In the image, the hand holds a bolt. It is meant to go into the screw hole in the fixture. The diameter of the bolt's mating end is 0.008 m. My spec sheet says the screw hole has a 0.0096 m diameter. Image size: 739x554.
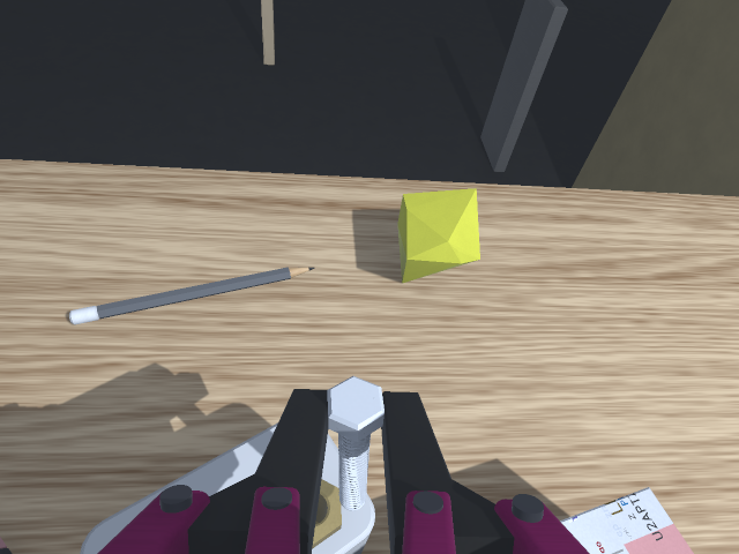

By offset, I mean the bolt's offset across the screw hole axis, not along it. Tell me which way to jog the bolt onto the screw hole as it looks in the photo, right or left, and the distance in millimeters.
Left, 11.3 millimeters
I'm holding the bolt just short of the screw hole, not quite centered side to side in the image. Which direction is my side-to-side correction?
Leftward.
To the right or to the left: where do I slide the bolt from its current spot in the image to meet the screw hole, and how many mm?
To the left, 11.3 mm
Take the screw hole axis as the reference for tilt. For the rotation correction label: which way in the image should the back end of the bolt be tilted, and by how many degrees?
Right, 5°
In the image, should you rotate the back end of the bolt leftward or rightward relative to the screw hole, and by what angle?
Rightward, 5°
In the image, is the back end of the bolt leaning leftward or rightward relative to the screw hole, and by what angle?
Leftward, 5°
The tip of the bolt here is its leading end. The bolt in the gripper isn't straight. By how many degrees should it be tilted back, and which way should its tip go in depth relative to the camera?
6°, tip away from the camera
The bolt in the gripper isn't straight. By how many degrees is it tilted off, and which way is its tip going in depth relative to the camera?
6°, tip toward the camera
